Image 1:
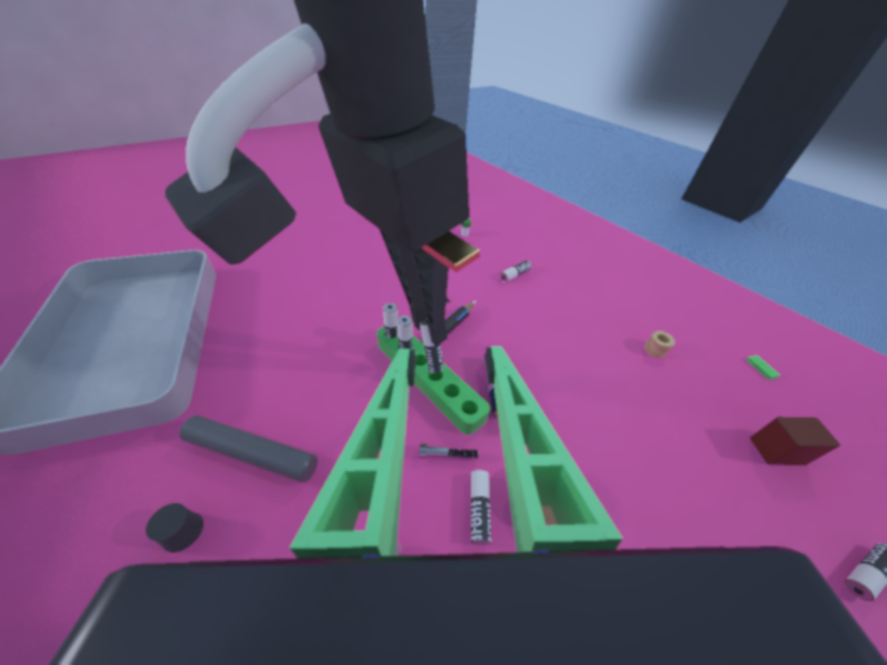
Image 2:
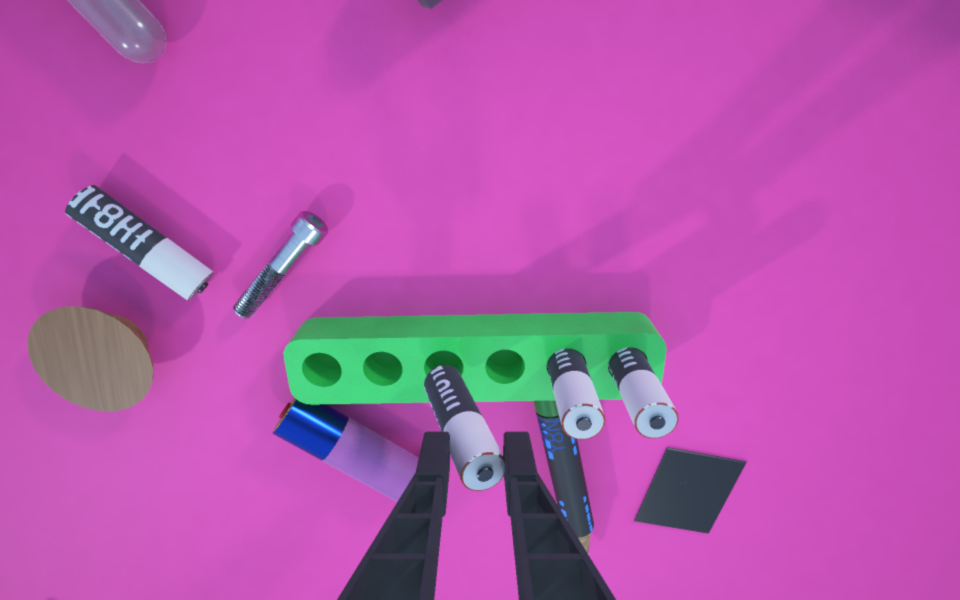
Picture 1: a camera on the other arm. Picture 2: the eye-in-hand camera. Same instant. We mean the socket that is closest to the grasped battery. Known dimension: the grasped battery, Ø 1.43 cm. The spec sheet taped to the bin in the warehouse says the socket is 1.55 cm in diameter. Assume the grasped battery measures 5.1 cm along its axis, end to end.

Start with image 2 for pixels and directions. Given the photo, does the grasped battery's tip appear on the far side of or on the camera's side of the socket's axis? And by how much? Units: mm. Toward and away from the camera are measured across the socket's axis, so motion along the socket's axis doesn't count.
Far side, 0.5 mm
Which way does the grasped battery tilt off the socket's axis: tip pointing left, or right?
Left
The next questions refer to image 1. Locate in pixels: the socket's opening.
(435, 374)
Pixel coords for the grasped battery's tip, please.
(436, 368)
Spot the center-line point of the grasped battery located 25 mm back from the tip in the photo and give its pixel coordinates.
(432, 346)
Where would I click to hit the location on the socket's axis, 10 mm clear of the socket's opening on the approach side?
(435, 368)
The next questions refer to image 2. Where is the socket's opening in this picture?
(443, 367)
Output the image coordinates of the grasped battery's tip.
(442, 381)
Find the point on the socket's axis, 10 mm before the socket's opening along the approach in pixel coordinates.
(442, 381)
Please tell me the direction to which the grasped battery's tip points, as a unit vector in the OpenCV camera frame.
[-0.30, -0.40, 0.87]
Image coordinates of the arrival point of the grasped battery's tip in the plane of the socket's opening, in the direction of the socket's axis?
(443, 369)
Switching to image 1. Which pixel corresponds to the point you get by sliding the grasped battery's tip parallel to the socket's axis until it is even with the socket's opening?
(435, 374)
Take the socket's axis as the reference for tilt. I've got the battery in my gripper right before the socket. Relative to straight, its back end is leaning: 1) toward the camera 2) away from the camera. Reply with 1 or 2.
2
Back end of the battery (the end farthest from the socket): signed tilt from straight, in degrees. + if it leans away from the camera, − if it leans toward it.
14°
